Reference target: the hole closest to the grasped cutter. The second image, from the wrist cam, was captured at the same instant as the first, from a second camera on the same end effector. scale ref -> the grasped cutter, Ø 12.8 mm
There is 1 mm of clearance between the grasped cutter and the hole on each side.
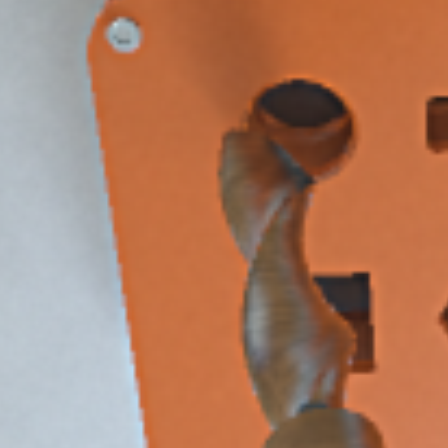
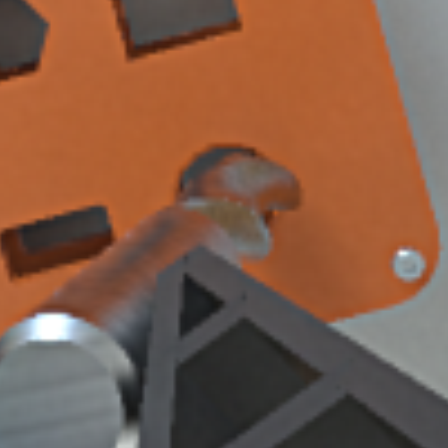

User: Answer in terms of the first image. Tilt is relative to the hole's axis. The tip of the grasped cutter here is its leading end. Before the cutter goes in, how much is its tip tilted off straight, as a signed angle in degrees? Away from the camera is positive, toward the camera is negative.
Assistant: -5°
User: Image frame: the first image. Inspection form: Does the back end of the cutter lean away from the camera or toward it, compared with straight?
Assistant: The back end leans 5° away from the camera.
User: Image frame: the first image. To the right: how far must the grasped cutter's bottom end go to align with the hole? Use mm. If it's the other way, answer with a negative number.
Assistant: 4.8
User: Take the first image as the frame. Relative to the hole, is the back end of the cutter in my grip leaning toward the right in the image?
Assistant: Yes
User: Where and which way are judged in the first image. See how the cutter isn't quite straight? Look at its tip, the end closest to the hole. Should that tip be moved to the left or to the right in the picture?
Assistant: Right
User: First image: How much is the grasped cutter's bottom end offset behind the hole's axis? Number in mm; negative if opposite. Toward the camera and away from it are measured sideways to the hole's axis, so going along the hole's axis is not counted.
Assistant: 2.8
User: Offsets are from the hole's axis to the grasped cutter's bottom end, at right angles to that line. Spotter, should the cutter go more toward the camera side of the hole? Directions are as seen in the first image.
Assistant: Yes
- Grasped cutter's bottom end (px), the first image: (261, 156)
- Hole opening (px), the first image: (299, 132)
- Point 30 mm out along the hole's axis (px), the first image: (290, 236)
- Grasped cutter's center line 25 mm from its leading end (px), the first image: (283, 263)
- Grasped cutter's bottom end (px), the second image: (261, 182)
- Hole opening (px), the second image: (228, 199)
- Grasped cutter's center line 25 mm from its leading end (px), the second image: (232, 213)
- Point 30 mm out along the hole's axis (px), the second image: (233, 259)
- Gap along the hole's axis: 3.2 mm
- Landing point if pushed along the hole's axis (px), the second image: (260, 176)
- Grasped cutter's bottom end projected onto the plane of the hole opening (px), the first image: (262, 146)
